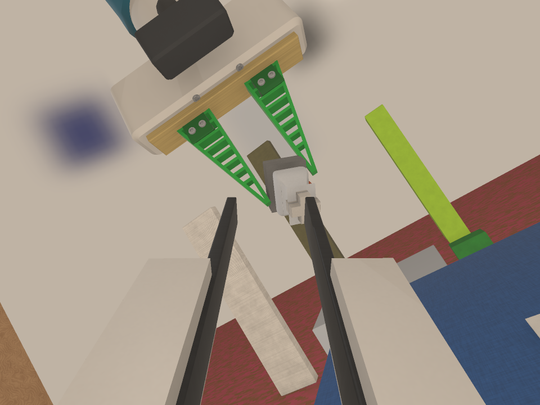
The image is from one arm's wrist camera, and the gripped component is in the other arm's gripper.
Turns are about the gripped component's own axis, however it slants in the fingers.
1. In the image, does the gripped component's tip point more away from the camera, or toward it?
Toward
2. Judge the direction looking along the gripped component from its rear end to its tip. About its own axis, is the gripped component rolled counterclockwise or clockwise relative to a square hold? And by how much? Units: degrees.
26° counterclockwise
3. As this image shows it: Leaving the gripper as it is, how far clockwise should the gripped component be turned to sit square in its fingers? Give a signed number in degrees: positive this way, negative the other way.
-26
